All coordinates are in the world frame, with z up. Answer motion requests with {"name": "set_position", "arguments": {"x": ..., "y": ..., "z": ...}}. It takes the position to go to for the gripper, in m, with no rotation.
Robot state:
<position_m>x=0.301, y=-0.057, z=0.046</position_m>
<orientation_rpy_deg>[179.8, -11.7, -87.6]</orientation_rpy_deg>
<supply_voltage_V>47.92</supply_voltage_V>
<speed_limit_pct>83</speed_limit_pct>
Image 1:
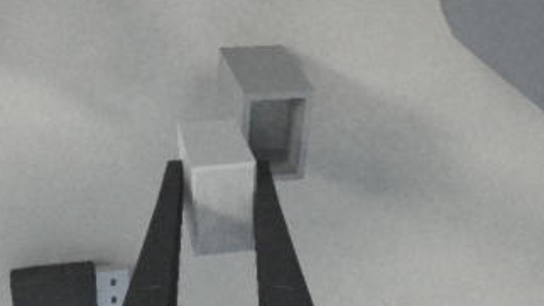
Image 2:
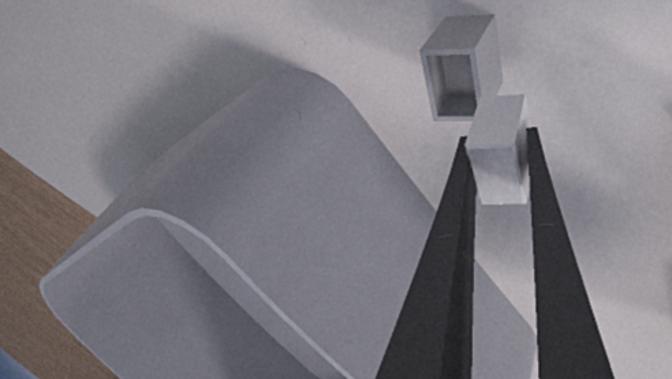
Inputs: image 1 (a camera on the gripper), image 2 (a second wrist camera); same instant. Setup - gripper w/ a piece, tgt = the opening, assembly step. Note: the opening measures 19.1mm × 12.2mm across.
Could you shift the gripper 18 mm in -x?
{"name": "set_position", "arguments": {"x": 0.283, "y": -0.057, "z": 0.046}}
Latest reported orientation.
[179.8, -11.7, -87.6]
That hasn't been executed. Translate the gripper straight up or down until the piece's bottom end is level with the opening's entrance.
{"name": "set_position", "arguments": {"x": 0.301, "y": -0.057, "z": 0.033}}
